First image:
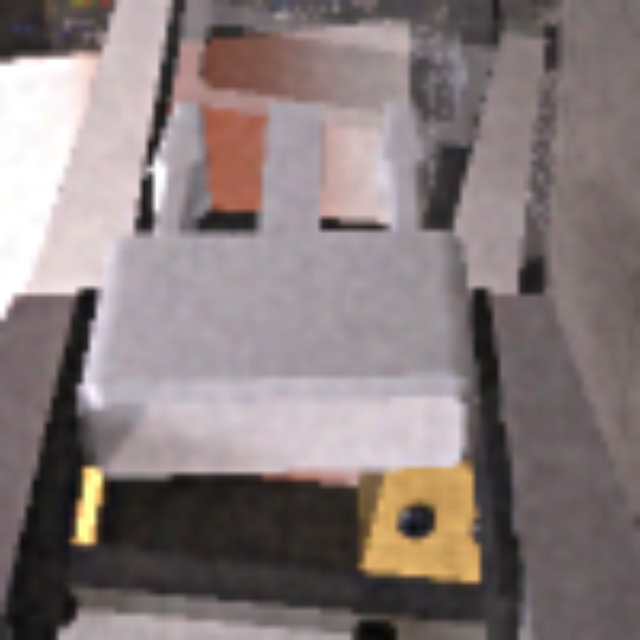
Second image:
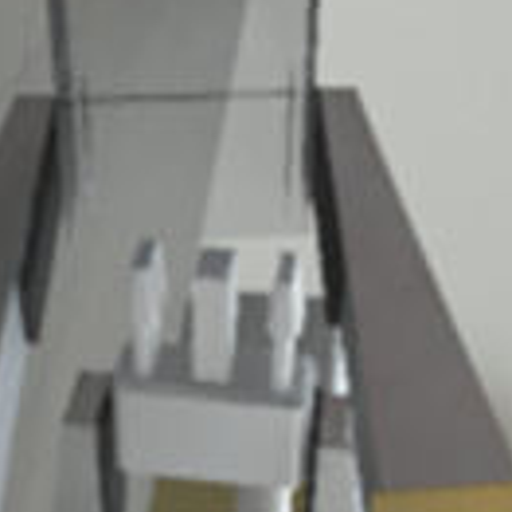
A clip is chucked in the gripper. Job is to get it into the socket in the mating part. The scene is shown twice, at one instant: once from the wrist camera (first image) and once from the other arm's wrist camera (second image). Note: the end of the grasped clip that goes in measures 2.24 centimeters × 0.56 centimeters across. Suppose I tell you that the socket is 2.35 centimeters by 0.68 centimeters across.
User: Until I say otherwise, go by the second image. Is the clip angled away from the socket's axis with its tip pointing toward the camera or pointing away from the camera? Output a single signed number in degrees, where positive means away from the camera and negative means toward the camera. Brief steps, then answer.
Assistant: Tip at (215, 260)
30 mm back along its center line: (213, 428)
If it were straight, that would be at (216, 427)
The difference has a component of 0.1 px away from the camera
At about 6.55 px/mm, that's 0.1 / 6.55 = 0.0 mm
Its back end leans asin(0.0 / 30) = 0° that way
Answer: 0
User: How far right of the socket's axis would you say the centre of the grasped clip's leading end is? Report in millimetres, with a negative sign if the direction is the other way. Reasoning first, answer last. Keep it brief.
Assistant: Tip at (215, 260), socket at (190, 207)
Gap along the axis ≈ 7.6 mm
Pushed straight in, it lands at (215, 212)
Its miss has a component of 24.7 px right
Scale that way ≈ 8.31 px/mm
Offset = 24.7 / 8.31 = 3.0 mm
Answer: +3.0
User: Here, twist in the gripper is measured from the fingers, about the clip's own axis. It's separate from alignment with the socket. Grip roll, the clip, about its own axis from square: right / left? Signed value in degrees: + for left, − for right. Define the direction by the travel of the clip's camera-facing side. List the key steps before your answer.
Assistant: Across its tip, its midline runs from (135, 252) to (295, 268)
Square in the fingers, that would run from (135, 253) to (296, 267)
So it's rolled about 1° left
Answer: +1
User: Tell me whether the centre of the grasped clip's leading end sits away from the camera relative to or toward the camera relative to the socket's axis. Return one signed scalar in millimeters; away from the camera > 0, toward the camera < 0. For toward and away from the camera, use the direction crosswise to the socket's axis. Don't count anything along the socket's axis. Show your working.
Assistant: The second image: tip at (215, 260), socket at (190, 207)
The first image: tip at (296, 127), socket at (334, 75)
Let g be the gap along the axis, d the offset away from the second image's camera, and s the offset to the right in the second image
s ≈ 3.0 mm
In the second image it looks 6.4 mm out along the axis: 0.75 g - 0.66 d + 0.01 s = 6.4
In the first image it looks 4.6 mm out along the axis: 0.55 g - 0.82 d - 0.14 s = 4.6
Solving: g = 7.6 mm, d = -1.0 mm
Answer: -1.0
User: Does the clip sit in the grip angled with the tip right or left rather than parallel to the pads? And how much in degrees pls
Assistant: 0°
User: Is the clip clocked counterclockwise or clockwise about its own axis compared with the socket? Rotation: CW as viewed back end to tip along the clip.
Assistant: Counterclockwise
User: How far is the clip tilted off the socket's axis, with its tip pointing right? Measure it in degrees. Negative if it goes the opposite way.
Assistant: +1
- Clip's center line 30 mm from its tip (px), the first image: (283, 376)
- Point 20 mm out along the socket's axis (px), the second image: (192, 329)
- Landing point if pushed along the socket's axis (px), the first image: (299, 78)
